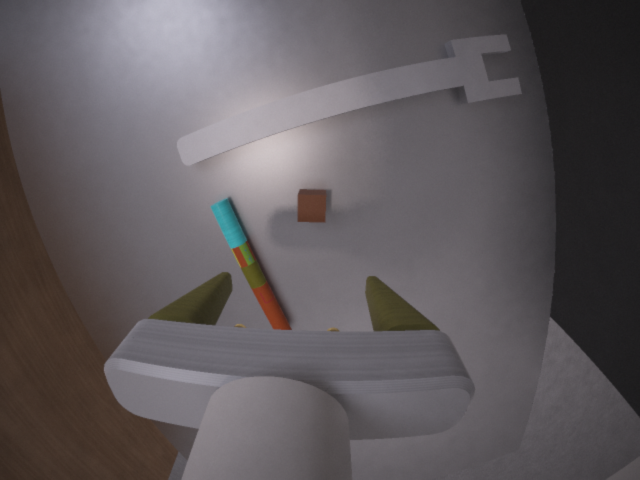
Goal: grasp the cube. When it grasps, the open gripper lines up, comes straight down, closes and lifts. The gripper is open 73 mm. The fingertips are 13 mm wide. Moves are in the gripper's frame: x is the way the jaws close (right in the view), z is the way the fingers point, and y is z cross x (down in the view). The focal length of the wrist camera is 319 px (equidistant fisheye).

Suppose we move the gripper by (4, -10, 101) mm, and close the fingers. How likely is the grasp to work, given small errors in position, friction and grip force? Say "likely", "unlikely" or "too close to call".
likely
